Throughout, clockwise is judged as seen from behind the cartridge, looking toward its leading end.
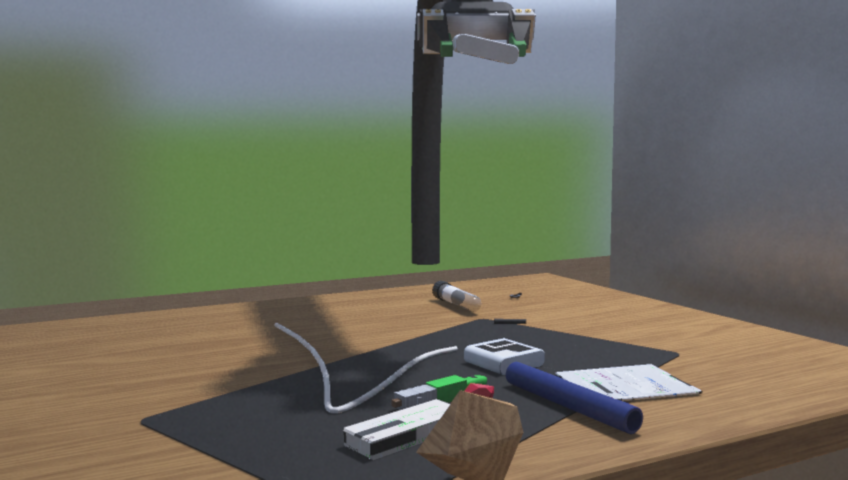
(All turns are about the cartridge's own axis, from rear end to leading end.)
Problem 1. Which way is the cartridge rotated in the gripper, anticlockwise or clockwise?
anticlockwise

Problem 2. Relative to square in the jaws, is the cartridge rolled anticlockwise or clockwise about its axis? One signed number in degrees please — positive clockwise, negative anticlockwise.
-13

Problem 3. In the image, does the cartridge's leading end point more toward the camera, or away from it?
toward
